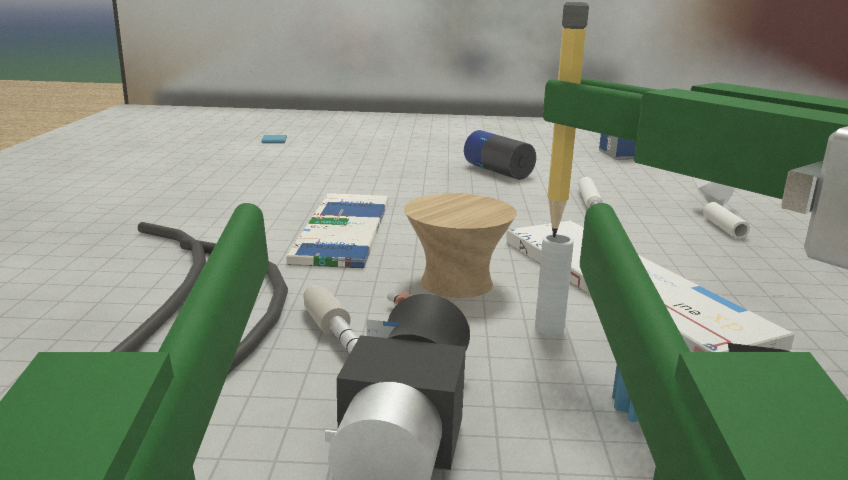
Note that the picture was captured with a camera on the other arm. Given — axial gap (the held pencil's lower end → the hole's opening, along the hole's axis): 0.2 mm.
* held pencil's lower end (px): (554, 237)
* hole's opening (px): (558, 238)
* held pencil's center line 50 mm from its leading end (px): (566, 107)
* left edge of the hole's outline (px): (546, 237)
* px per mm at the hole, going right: 2.6
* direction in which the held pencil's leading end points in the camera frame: [-0.03, 0.94, 0.35]
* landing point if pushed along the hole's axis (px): (554, 237)
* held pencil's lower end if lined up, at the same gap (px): (558, 238)
